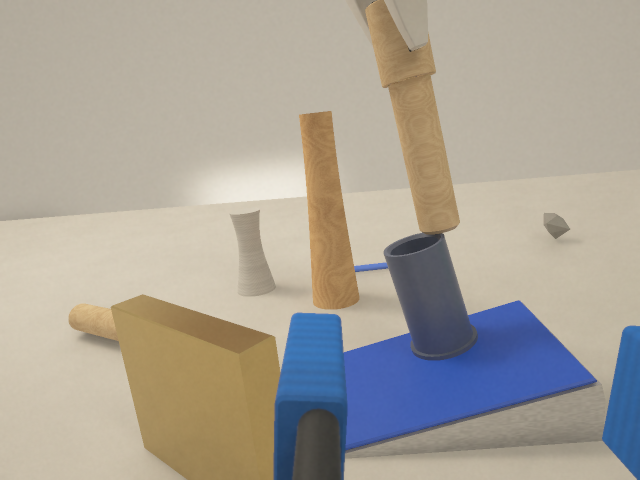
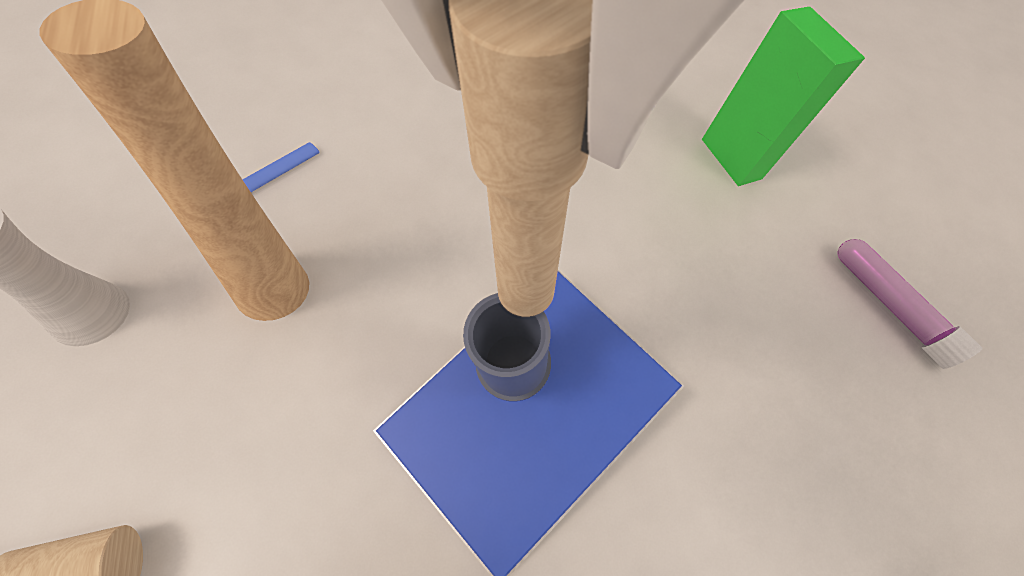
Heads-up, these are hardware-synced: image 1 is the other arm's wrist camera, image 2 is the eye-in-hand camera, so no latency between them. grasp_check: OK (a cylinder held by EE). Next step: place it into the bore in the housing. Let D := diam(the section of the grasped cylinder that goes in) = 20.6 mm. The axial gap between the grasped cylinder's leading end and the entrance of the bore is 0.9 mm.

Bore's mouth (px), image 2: (506, 333)
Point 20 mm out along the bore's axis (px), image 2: (503, 317)
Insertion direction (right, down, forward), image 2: [0.05, 0.34, 0.94]
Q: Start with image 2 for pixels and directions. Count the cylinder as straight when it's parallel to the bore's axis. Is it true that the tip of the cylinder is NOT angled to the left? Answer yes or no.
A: no
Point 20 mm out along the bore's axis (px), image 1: (401, 206)
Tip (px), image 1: (440, 229)
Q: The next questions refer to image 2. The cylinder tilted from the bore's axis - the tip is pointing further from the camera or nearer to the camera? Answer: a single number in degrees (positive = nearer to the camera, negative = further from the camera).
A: 5
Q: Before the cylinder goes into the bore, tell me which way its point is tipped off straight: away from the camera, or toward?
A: Toward
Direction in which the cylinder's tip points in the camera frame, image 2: [0.02, 0.42, 0.91]
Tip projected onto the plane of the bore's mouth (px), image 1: (440, 231)
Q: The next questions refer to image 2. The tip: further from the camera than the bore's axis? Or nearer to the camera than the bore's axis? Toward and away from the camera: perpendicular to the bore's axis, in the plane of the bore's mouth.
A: Further
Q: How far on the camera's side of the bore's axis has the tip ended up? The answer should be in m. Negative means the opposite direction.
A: -0.0141
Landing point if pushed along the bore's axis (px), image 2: (525, 293)
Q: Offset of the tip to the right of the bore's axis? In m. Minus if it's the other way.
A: 0.0089
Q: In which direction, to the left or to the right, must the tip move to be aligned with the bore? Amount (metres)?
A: Left, 0.0089 m
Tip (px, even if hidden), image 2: (525, 292)
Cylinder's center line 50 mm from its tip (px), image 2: (527, 217)
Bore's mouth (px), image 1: (413, 243)
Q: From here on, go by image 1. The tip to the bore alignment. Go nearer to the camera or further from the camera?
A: Nearer
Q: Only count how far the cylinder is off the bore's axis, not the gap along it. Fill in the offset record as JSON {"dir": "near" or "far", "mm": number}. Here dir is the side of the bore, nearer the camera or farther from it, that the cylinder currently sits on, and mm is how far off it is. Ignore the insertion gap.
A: {"dir": "far", "mm": 7.4}
